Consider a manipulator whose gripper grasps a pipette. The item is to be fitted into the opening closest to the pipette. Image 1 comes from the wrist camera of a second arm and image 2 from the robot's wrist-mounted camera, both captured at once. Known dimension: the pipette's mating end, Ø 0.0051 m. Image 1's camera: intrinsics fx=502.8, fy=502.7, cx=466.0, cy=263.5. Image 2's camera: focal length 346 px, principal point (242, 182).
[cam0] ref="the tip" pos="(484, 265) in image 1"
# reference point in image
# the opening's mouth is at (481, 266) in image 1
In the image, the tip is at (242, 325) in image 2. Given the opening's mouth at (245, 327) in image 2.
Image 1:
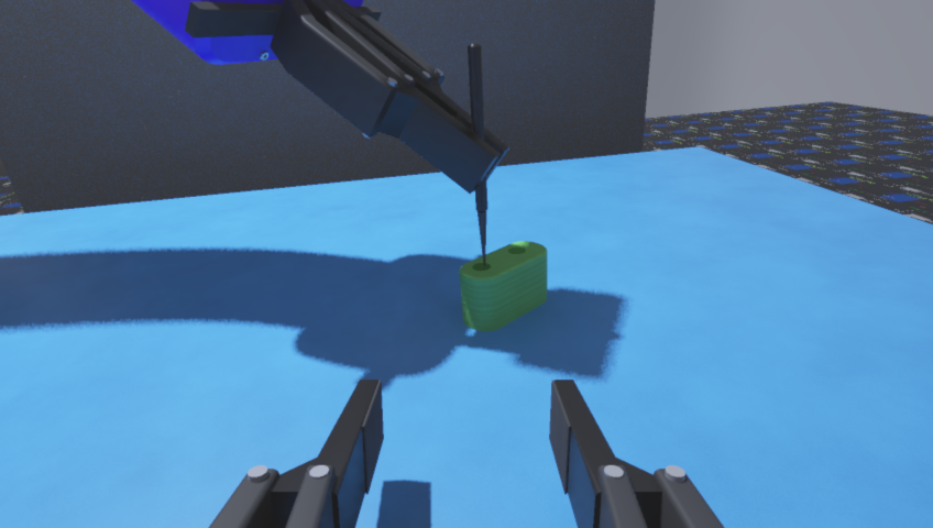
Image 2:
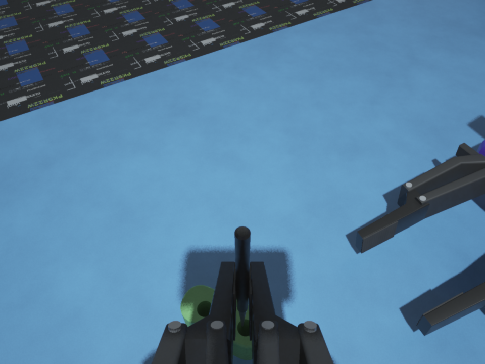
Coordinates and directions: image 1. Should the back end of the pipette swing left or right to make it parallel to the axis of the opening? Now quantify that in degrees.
0°
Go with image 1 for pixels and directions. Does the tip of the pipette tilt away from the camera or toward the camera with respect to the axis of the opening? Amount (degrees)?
0°
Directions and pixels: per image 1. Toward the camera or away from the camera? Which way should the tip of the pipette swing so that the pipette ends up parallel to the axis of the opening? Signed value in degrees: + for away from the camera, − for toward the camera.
0
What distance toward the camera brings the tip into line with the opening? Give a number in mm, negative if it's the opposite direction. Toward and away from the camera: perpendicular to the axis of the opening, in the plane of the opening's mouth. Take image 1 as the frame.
1.3
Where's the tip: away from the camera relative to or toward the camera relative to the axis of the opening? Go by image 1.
away
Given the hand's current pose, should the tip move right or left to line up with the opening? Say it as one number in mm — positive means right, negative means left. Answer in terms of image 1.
-1.8
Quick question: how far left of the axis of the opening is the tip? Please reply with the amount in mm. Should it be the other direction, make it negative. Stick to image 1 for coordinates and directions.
-1.8
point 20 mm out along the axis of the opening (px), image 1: (479, 232)
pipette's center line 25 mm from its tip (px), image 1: (482, 222)
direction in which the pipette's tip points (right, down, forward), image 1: [0.06, 0.91, 0.42]
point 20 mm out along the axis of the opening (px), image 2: (245, 316)
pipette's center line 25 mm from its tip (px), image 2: (242, 311)
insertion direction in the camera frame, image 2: [0.00, 0.64, 0.77]
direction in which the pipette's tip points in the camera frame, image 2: [0.00, 0.64, 0.77]
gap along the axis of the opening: 0.2 mm
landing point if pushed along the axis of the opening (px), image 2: (242, 325)
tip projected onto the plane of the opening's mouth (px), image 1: (484, 265)
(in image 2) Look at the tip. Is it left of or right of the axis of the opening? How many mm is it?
1.9 mm left
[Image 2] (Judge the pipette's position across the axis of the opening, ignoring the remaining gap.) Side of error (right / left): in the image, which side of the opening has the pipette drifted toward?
Left
